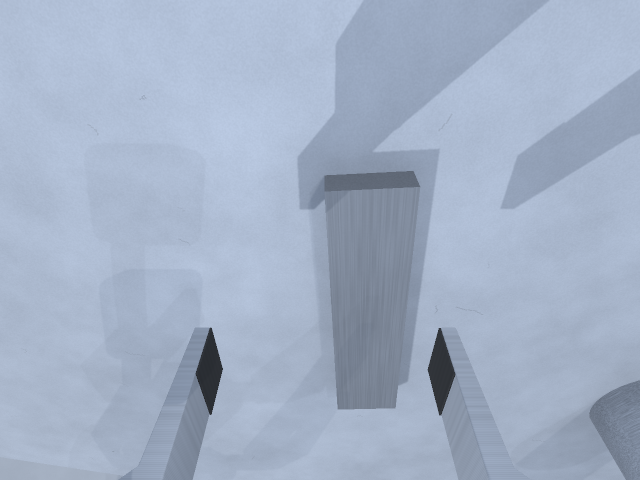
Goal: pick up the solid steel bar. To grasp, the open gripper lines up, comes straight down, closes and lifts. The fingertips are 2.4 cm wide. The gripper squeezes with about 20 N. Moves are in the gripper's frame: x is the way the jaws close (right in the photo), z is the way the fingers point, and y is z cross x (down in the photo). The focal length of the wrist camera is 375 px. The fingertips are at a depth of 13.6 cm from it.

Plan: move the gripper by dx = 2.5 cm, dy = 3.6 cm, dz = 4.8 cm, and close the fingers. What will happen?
It's held firmly, and lifts cleanly.
